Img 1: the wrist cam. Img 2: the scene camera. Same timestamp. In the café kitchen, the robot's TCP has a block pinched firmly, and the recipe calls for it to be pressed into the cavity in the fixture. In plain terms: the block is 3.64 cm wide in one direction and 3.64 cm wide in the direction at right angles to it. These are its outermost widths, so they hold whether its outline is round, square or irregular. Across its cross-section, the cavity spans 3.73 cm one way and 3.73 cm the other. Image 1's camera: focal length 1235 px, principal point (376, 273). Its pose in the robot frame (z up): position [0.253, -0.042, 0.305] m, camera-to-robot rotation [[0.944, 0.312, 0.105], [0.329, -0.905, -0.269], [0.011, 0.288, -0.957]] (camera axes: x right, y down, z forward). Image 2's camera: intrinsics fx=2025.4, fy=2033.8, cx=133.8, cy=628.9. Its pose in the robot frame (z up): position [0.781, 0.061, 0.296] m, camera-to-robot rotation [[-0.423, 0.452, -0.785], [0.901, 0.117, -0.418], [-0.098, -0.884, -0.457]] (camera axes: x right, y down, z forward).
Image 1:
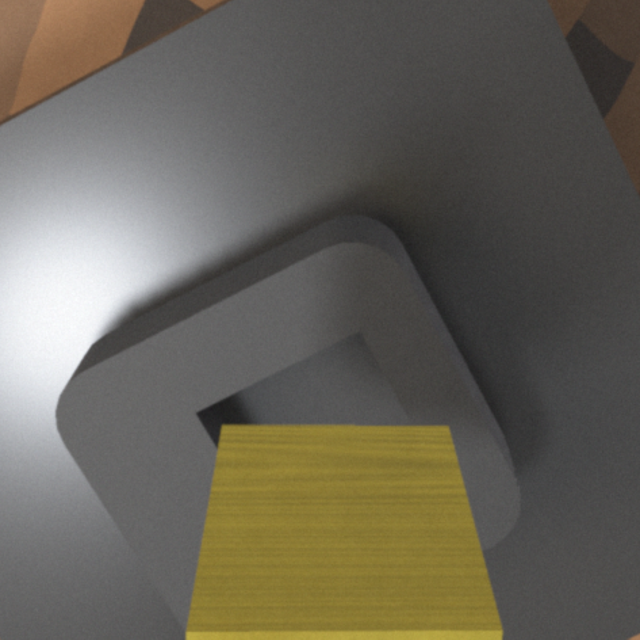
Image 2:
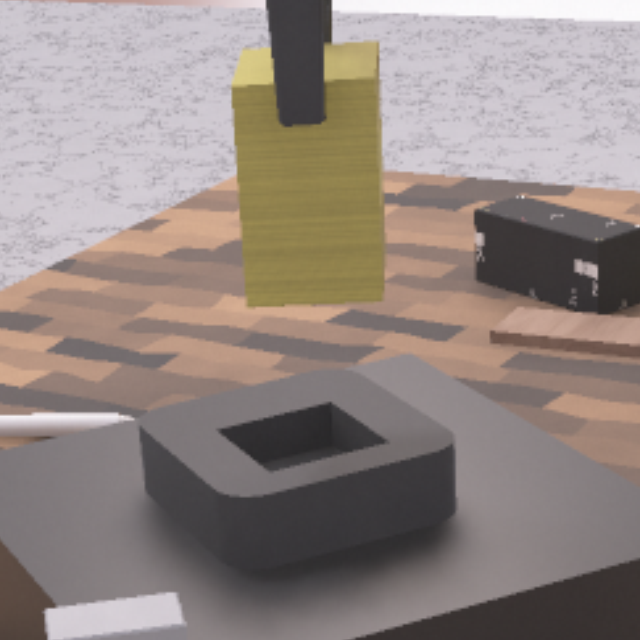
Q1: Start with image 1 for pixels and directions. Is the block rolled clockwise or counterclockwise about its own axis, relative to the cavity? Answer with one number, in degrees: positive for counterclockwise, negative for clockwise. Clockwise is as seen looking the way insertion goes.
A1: -29.0
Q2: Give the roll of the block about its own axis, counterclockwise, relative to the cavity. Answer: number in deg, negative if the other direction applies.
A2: -29.0
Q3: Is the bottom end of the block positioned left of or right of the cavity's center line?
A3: right
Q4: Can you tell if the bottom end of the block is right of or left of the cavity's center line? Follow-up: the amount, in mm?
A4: 3 mm right
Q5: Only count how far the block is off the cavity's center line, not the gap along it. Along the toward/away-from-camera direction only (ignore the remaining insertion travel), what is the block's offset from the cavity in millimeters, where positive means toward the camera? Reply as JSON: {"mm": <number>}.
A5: {"mm": 8}
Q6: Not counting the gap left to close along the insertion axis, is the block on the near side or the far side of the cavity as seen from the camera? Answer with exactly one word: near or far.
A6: near
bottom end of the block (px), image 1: (333, 527)
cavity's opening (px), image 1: (321, 448)
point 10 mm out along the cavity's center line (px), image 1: (319, 470)
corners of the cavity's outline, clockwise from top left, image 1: (195, 412), (359, 331), (444, 483), (284, 559)
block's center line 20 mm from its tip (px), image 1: (336, 591)
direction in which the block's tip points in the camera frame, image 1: [-0.05, -0.28, 0.96]
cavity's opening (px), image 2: (301, 435)
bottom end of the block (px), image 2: (317, 280)
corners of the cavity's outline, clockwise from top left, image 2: (215, 429), (330, 402), (389, 442), (269, 472)
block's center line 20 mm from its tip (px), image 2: (314, 209)
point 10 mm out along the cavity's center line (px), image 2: (299, 403)
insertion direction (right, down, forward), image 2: [0.10, 0.88, 0.46]
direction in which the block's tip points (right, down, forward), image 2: [0.09, 0.87, 0.49]
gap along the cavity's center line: 47 mm
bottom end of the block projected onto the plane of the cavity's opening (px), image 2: (327, 439)
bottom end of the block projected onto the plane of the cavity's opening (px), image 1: (338, 414)
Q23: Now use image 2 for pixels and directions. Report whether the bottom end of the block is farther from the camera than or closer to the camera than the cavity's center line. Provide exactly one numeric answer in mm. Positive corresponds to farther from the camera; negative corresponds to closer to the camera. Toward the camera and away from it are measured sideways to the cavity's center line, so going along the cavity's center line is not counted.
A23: -4
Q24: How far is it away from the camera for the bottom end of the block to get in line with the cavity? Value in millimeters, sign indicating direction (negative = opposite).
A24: 4
